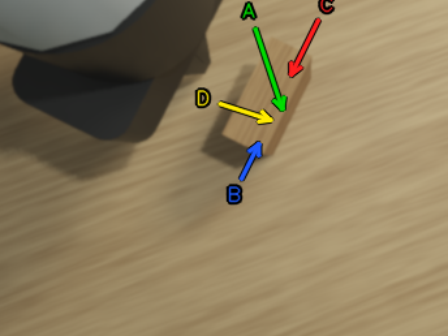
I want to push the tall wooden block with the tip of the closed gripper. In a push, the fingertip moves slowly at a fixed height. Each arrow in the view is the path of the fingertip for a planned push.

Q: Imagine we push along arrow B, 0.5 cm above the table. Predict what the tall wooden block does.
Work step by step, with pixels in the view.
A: The push goes from (241, 178) to (258, 144).
In the view, it goes mostly up.
The center of mass is at (272, 103). Projected to the push's height, it's at (276, 108).
The push's line passes through the center of mass.
Pushing up, through the center of mass, slides it with almost no turn.
Answer: It slides along with almost no turn.
